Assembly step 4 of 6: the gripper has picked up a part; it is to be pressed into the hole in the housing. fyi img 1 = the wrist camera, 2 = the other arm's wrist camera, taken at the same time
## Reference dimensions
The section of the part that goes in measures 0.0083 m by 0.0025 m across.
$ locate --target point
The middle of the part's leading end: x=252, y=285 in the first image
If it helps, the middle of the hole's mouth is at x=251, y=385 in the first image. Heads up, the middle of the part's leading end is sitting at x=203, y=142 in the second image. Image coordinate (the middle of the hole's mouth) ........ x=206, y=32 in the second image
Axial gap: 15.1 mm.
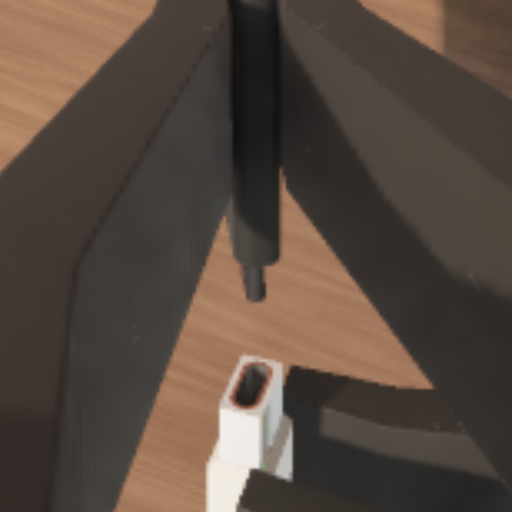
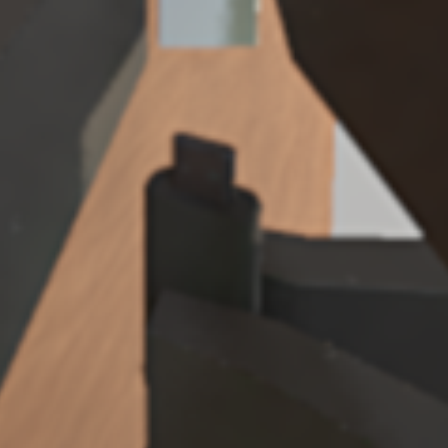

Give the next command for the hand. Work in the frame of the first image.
Turn the part 23 degrees clockwise, as seen from its back end. Then push it straight in.
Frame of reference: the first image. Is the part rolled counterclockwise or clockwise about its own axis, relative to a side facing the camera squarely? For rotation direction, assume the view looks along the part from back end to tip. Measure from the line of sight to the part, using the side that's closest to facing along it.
counterclockwise
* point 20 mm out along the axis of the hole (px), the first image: x=252, y=252
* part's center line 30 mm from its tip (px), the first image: x=250, y=73
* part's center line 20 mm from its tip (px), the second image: x=200, y=279
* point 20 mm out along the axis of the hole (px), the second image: x=203, y=177
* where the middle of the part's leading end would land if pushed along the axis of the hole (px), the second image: x=206, y=32
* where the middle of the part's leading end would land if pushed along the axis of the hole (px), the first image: x=251, y=385
